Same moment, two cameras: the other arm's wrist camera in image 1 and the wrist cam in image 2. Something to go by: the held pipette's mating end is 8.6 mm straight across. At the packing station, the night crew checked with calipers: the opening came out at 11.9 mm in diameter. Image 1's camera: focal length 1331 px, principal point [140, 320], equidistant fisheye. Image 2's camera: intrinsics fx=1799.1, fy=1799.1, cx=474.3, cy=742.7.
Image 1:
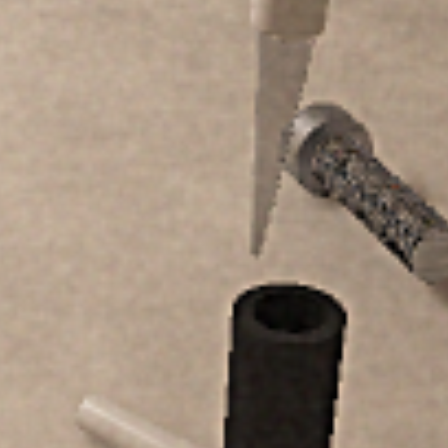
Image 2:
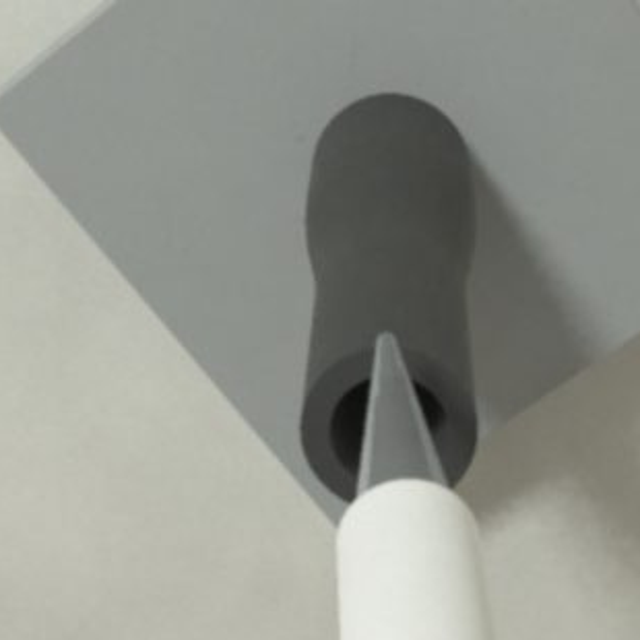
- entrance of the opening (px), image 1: [289, 312]
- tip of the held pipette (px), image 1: [255, 253]
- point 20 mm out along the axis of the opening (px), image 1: [299, 196]
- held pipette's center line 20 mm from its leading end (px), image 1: [271, 140]
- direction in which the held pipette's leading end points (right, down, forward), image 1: [-0.08, 0.83, 0.55]
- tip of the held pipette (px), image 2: [386, 341]
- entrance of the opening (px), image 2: [389, 431]
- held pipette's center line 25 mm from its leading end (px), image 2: [399, 461]
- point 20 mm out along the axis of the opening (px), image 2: [388, 520]
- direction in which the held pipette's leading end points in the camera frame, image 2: [-0.08, -0.58, 0.81]
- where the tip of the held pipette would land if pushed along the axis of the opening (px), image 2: [386, 323]
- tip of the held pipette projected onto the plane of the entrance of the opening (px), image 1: [253, 278]
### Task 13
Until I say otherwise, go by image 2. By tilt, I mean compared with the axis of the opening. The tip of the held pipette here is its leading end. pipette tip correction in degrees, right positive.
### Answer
3
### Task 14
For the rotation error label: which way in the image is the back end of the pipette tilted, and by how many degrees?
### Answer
Right, 3°
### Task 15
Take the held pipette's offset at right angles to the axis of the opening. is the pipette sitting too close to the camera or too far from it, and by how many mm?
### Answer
too close to the camera, 11.1 mm
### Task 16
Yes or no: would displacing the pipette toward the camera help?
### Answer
No
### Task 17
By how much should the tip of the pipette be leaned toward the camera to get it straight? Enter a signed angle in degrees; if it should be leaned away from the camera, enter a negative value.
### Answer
-2°
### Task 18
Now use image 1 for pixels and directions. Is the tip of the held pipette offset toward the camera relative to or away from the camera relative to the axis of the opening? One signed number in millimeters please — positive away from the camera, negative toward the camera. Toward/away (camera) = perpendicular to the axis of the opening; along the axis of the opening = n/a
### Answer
9.4
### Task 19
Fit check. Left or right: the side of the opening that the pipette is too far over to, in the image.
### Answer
Left
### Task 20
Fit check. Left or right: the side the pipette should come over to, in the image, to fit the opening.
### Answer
Right
